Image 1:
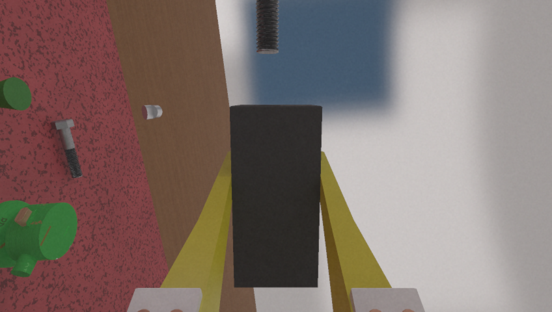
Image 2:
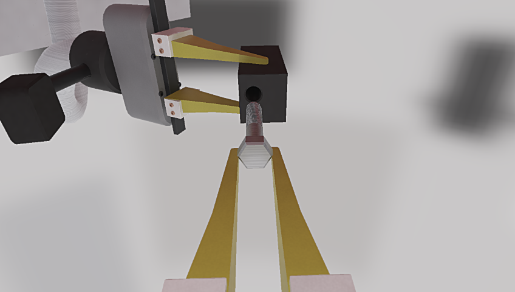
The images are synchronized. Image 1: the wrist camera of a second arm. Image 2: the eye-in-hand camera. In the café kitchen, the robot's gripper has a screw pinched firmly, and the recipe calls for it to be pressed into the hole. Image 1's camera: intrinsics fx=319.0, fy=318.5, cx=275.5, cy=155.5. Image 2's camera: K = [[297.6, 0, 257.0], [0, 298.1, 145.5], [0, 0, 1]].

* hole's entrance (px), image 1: [266, 105]
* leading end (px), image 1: [267, 52]
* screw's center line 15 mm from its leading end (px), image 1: [267, 15]
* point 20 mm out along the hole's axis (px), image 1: [266, 58]
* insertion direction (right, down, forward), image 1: [0.00, 0.98, 0.17]
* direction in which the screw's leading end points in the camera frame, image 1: [0.00, 0.99, 0.17]
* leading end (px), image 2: [253, 108]
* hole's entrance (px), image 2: [253, 94]
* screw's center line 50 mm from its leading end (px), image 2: [254, 149]
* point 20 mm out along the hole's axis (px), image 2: [253, 105]
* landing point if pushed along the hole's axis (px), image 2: [253, 95]
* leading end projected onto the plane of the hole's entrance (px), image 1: [267, 105]
